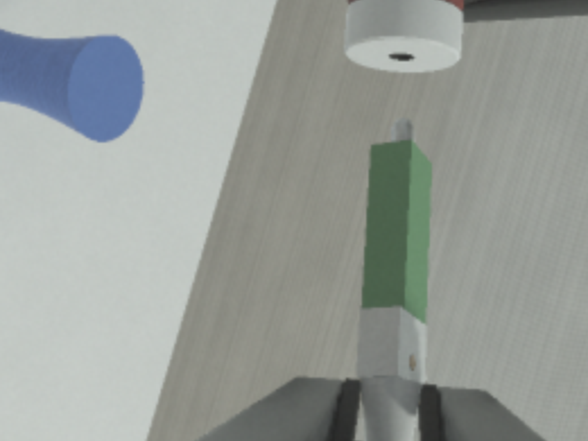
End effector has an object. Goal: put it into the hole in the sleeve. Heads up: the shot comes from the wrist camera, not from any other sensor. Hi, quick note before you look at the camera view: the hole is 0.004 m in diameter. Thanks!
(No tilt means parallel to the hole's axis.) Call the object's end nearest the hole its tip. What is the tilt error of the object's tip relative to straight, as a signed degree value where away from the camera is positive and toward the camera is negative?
+14°
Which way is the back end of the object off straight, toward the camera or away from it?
Toward the camera, by 14°.
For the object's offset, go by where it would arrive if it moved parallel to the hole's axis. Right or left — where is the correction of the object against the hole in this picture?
Left
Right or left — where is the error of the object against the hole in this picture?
Right
